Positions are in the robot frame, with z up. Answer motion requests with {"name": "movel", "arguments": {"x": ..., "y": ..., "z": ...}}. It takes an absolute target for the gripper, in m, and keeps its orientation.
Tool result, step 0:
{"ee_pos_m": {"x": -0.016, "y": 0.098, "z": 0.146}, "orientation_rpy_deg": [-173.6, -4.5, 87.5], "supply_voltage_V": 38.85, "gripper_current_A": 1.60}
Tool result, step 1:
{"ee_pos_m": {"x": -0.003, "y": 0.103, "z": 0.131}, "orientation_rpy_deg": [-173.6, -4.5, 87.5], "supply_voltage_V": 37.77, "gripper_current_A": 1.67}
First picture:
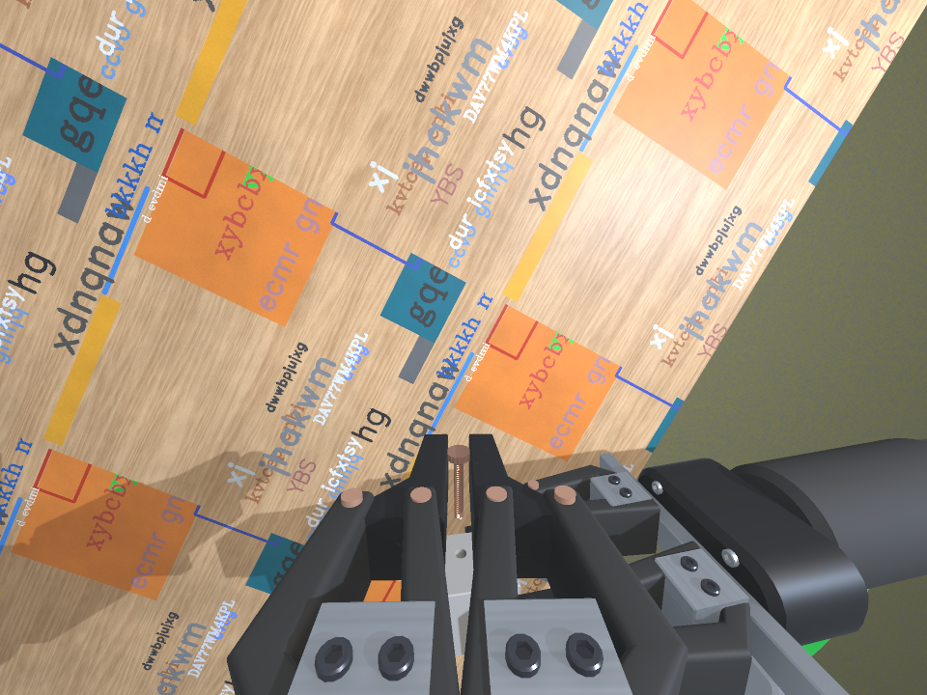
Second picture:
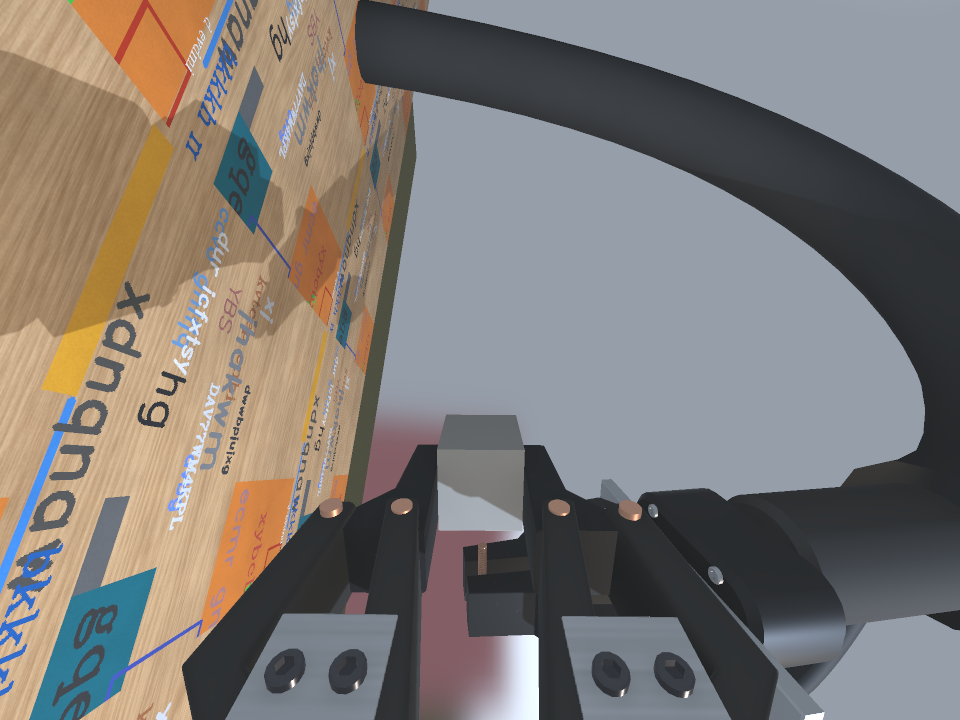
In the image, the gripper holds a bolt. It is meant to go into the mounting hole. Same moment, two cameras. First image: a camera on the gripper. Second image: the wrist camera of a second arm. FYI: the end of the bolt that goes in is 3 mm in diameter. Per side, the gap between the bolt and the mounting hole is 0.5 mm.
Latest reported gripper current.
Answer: 1.67 A

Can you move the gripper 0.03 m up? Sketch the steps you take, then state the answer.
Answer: Now at {"x": -0.003, "y": 0.103, "z": 0.131}
Move by {"x": 0.000, "y": 0.000, "z": 0.030}
x: -0.003 + 0.000 = -0.003
y: 0.103 + 0.000 = 0.103
z: 0.131 + 0.030 = 0.161
Answer: {"name": "movel", "arguments": {"x": -0.003, "y": 0.103, "z": 0.161}}
